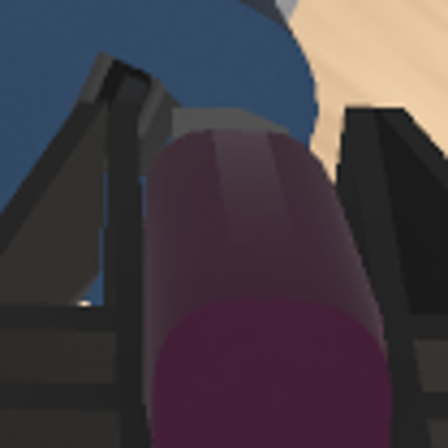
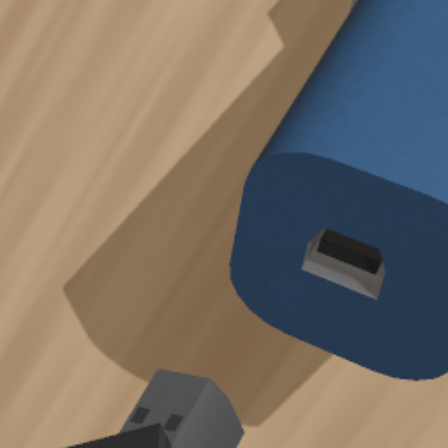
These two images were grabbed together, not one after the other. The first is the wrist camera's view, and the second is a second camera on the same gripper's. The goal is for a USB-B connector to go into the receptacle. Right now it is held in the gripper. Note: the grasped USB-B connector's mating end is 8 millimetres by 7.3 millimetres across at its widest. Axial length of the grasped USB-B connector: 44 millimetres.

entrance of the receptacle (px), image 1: x=122, y=120
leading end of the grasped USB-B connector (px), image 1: x=229, y=169
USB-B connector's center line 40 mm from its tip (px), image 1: x=265, y=380
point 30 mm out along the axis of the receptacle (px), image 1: x=140, y=239
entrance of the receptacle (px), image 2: x=345, y=261
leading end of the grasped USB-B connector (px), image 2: x=196, y=397
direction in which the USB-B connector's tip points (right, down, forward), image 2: [0.54, -0.69, 0.49]
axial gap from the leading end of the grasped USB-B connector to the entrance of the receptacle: 25.6 mm
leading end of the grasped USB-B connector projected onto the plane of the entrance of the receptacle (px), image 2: x=301, y=218
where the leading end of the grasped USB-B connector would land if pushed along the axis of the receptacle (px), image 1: x=199, y=78

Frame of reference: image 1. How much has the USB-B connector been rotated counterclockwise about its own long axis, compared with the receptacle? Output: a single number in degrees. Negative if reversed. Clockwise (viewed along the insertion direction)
+24

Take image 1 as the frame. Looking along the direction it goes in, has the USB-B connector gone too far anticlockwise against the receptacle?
Yes

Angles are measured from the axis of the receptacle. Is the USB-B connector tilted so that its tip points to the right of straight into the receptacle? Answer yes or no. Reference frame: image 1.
yes

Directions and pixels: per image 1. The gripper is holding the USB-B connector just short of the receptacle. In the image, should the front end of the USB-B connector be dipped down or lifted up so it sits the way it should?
up

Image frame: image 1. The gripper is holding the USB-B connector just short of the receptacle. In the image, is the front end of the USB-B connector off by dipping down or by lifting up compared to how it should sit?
down

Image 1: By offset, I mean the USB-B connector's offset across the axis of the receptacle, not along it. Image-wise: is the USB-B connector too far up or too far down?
Too far up

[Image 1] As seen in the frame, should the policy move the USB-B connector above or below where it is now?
Below
